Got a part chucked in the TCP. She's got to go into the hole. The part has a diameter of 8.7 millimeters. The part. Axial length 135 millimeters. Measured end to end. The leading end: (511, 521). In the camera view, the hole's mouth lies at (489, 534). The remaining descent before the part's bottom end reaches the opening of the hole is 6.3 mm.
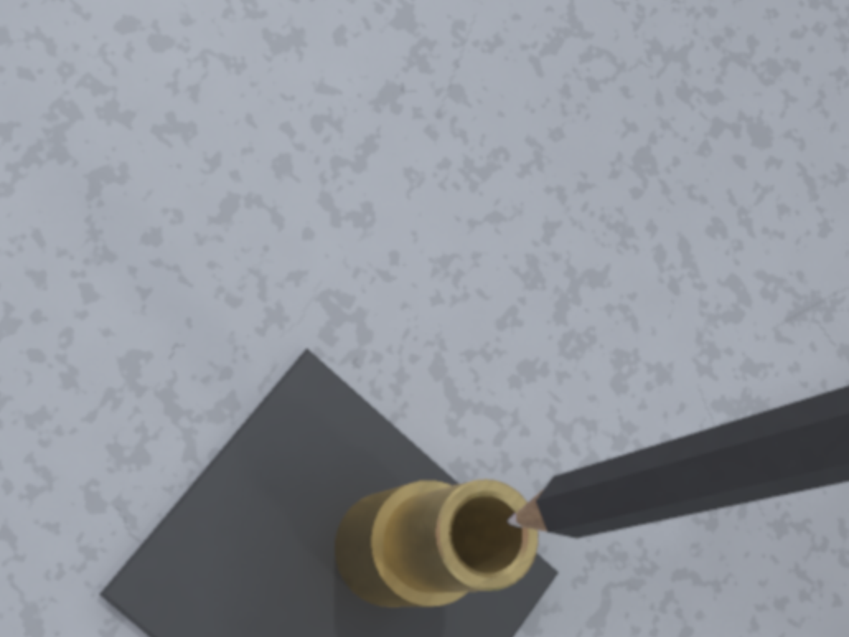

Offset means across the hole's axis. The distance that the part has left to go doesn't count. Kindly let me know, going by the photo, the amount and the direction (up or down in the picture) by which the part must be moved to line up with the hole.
Down, 1.3 mm
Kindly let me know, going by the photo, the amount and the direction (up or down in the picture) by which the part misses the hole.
Up, 1.3 mm
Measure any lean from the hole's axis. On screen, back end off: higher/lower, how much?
Higher, 2°
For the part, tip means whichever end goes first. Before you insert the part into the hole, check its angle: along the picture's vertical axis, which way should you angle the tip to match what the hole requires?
Up
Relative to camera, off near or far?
Far
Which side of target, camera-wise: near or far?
Far.
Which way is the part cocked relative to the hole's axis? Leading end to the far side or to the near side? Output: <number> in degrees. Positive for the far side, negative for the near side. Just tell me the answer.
-3
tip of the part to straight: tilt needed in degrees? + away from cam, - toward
+3°
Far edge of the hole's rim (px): (524, 528)
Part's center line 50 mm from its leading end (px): (721, 467)
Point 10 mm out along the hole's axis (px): (517, 529)
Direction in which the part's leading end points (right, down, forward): [-0.33, 0.21, 0.92]
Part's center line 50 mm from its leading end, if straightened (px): (706, 488)
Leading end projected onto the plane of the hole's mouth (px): (493, 524)
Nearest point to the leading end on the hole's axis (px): (506, 531)
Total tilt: 4 deg
